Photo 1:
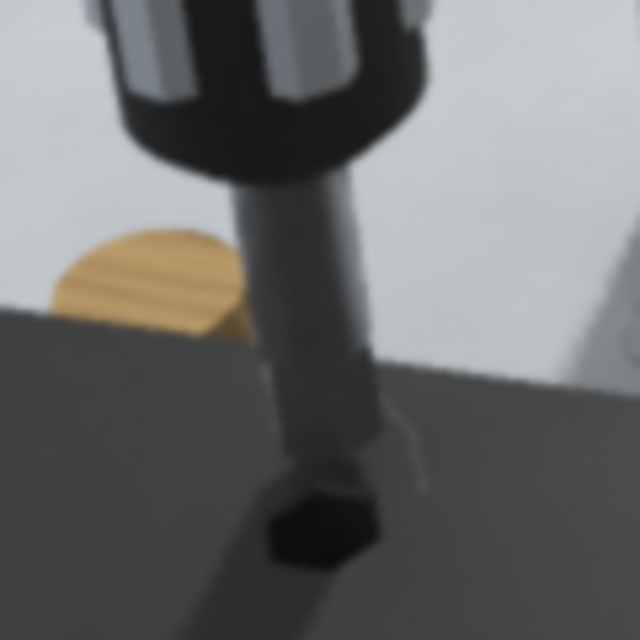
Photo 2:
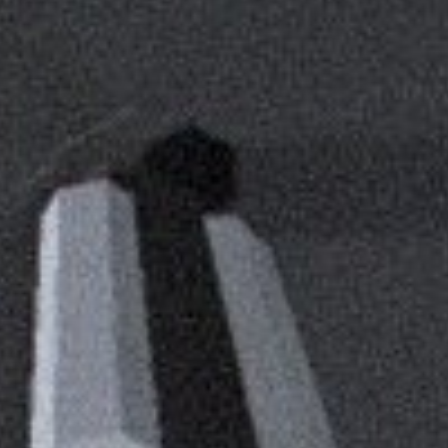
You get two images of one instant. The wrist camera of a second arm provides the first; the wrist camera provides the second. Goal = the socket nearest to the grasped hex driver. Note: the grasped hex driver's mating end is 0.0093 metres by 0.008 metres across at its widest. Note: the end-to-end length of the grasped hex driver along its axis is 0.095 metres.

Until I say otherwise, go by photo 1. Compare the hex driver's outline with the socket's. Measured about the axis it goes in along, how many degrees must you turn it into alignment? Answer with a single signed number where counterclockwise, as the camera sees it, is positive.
-6 degrees
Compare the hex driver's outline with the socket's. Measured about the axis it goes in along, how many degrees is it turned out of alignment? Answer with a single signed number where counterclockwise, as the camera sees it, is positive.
+6 degrees
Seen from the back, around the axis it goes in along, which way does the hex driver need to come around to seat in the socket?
Clockwise
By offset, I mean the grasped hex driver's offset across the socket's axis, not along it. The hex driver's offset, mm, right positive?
1.8 mm
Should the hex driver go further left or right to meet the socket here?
left
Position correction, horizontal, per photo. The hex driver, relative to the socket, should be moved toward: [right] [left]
Left
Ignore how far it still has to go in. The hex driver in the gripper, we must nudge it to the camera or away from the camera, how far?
To the camera, 7.5 mm.
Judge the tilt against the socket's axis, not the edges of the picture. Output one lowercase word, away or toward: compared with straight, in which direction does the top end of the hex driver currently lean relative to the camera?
away
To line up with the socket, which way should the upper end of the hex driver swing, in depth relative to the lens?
Toward the lens
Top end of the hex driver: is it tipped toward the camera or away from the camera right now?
away
